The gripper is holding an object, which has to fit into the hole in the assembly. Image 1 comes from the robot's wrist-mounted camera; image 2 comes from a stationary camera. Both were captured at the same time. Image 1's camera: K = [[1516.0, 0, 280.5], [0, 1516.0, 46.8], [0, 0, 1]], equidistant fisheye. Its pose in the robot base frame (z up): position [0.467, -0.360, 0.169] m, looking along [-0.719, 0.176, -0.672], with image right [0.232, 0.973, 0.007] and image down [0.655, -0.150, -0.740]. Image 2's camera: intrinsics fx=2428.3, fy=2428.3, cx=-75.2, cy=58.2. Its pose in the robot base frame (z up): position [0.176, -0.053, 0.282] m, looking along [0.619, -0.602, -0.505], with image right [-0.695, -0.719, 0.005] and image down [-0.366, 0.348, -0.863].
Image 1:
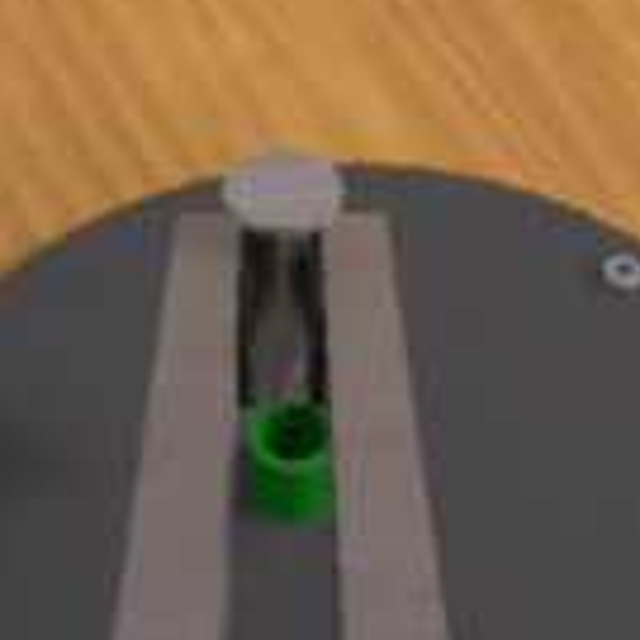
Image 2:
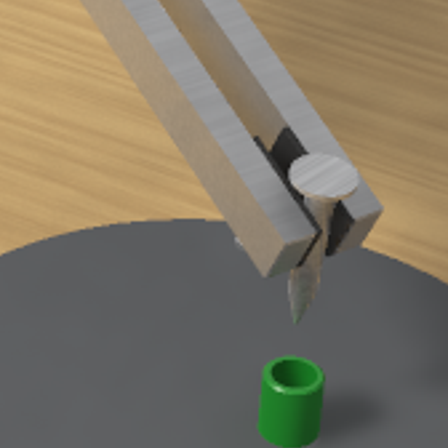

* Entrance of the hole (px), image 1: (292, 431)
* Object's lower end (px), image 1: (277, 411)
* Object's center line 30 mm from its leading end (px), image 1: (282, 210)
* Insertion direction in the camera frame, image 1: [-0.01, 0.74, 0.67]
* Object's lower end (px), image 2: (296, 322)
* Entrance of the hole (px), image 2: (294, 373)
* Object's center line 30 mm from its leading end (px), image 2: (321, 188)
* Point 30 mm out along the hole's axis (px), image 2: (308, 231)
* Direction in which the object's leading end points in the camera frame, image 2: [-0.05, 0.81, 0.59]
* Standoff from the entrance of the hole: 0.009 m
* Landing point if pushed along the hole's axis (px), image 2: (292, 361)
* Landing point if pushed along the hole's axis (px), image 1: (277, 452)
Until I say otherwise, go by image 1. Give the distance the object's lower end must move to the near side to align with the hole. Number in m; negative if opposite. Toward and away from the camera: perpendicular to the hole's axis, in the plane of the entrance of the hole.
-0.003
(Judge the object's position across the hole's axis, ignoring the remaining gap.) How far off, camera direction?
3 mm too close to the camera.
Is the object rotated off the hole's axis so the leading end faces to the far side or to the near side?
Near side
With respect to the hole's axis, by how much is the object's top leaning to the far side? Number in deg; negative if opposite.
6
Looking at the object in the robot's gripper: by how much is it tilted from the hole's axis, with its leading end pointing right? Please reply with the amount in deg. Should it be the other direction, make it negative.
0
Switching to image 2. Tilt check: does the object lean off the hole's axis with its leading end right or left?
Left
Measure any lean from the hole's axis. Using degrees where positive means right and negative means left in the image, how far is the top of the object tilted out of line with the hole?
4°
